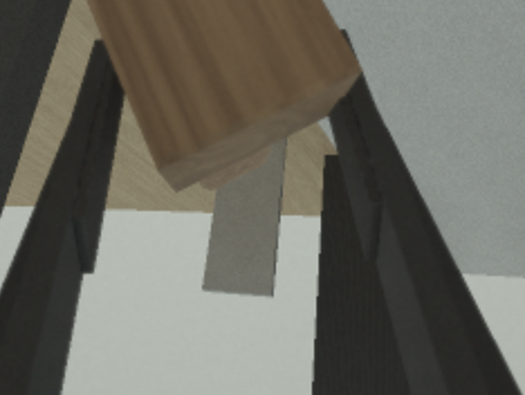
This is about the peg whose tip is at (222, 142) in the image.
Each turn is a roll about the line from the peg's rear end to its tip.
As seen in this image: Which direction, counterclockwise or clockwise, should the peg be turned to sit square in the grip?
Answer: clockwise
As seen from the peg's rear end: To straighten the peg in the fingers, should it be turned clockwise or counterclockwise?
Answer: clockwise
